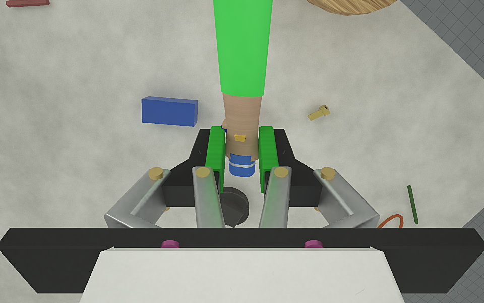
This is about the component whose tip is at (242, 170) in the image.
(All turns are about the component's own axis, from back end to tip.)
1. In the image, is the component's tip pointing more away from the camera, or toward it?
away

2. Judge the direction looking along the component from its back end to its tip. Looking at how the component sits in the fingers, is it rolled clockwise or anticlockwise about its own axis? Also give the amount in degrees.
clockwise, 11.6°
